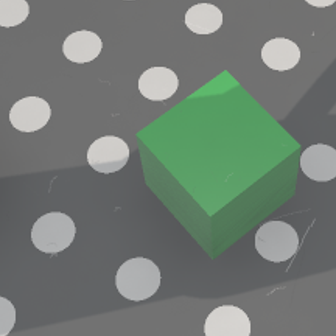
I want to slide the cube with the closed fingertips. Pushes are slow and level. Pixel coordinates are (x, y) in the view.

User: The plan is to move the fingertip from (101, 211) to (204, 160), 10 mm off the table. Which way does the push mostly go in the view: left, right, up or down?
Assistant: right

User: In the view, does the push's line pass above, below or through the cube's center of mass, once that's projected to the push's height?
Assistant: Above it

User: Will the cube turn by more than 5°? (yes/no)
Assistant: yes
